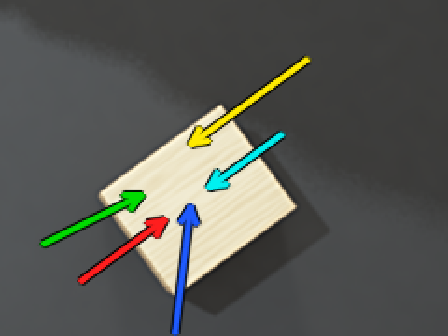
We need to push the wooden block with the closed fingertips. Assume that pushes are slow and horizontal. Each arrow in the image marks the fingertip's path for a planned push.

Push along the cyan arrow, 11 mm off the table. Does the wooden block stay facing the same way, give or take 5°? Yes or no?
Yes
